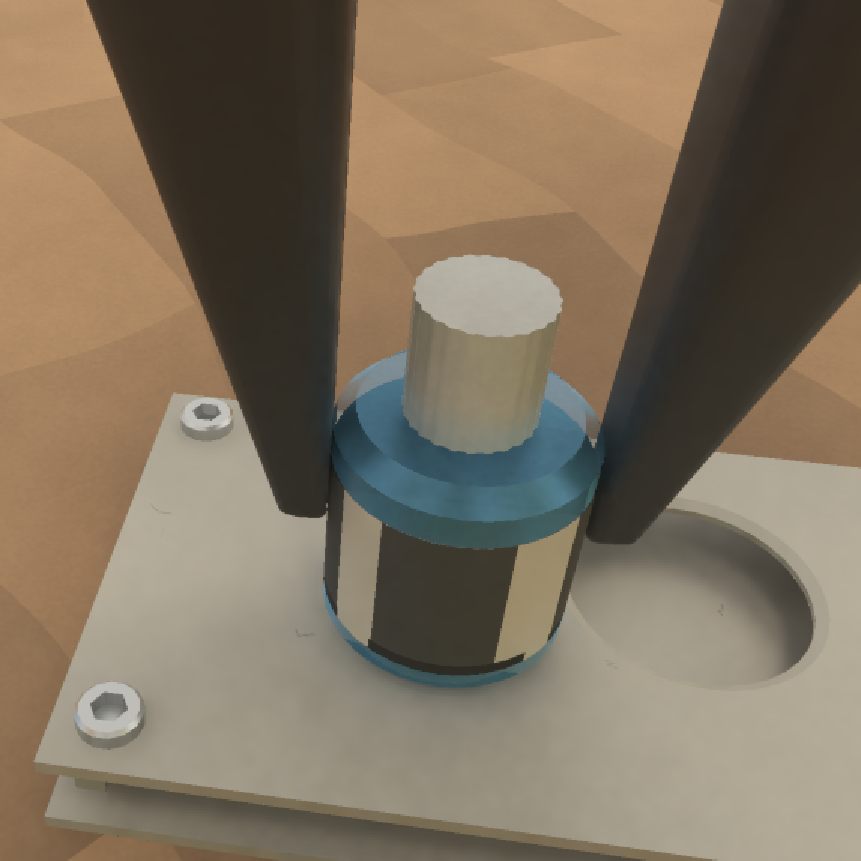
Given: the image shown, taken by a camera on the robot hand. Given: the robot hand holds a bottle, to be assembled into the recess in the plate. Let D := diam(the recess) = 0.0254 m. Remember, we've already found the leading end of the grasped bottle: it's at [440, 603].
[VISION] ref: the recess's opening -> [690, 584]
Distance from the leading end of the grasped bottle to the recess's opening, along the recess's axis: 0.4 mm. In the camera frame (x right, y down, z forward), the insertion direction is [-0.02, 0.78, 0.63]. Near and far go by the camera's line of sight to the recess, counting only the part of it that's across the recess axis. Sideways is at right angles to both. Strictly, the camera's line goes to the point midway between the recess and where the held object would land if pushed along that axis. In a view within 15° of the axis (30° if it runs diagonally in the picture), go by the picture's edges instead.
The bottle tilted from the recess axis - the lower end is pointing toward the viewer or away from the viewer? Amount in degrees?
Away, 1 deg
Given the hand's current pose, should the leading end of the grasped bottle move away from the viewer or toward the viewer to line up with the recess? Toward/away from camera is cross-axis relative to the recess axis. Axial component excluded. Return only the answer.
Away
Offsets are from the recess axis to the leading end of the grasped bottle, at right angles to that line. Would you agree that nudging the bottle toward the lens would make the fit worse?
Yes
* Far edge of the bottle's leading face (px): [463, 538]
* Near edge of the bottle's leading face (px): [413, 677]
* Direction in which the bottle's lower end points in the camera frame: [-0.02, 0.77, 0.64]
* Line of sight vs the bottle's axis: 42 deg
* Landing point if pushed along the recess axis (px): [439, 606]
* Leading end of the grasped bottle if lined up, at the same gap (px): [690, 582]
